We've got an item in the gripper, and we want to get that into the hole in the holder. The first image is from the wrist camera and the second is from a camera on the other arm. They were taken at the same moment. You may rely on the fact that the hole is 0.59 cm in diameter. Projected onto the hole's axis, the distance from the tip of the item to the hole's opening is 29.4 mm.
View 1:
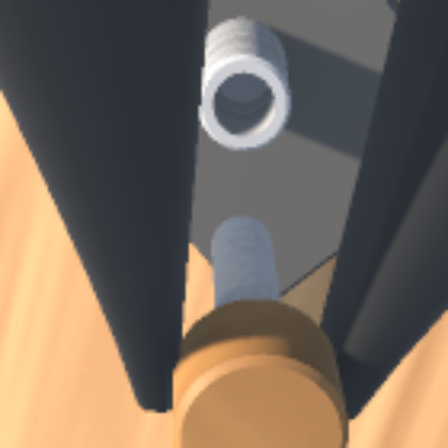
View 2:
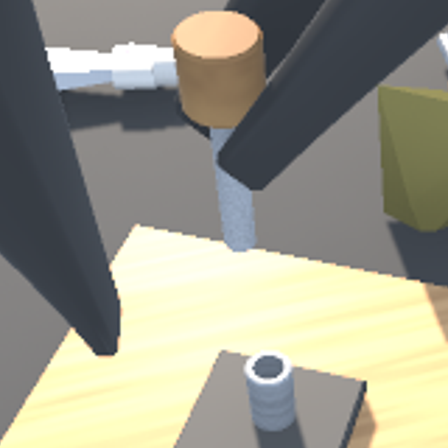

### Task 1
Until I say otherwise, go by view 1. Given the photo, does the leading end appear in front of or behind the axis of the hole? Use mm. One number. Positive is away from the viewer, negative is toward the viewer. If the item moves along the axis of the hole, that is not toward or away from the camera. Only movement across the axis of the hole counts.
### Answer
2.1
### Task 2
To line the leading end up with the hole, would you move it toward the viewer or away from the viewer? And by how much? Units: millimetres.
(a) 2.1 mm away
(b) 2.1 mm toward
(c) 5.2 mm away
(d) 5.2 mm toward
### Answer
b
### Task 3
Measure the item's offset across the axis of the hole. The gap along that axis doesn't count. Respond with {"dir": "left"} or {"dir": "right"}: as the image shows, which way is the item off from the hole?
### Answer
{"dir": "left"}
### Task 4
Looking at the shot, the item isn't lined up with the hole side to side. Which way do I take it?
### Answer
Right
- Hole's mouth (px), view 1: x=244, y=105
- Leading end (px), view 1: x=241, y=245
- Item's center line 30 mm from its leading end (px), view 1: x=259, y=424
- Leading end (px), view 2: x=240, y=241
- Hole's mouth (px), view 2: x=268, y=367
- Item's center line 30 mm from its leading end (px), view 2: x=218, y=50
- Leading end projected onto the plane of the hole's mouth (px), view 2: x=256, y=370
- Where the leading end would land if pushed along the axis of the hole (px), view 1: x=237, y=128
